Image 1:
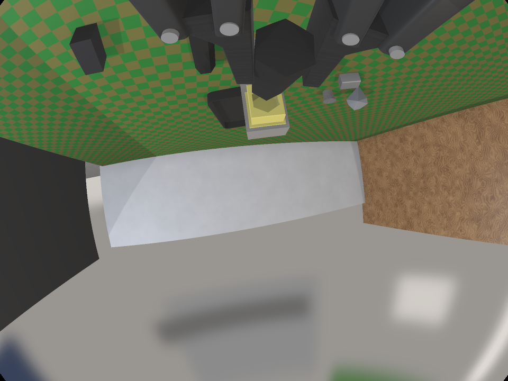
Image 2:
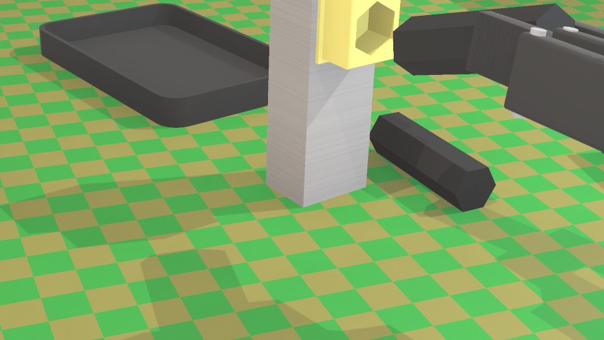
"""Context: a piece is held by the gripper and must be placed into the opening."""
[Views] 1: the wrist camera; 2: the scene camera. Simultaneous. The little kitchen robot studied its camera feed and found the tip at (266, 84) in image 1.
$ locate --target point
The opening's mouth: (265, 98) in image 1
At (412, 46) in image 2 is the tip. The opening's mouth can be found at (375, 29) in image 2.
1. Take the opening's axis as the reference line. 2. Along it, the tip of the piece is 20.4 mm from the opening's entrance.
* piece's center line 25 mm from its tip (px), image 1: (271, 75)
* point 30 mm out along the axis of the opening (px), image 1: (267, 78)
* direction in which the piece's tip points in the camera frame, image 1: [-0.03, -0.33, 0.94]
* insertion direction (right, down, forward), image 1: [0.01, -0.02, 1.00]
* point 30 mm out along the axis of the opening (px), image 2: (430, 51)
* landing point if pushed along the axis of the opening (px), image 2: (375, 31)
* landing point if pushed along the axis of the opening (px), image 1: (265, 97)

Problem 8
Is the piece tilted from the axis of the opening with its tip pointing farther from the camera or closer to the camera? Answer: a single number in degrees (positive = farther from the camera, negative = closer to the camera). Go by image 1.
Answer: 18

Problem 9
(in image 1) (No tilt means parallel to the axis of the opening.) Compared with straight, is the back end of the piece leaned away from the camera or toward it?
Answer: Toward the camera

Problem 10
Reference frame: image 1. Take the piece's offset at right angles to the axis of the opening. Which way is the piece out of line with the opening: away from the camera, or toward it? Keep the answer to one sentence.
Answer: It is out of line away from the camera.

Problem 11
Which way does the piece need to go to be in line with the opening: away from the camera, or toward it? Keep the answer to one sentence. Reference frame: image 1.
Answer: It needs to go toward the camera.

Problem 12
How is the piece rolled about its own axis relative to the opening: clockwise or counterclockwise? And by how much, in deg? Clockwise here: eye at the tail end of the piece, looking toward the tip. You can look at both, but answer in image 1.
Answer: 8° clockwise

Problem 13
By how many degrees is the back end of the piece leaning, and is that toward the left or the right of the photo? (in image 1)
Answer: 4°, toward the right.
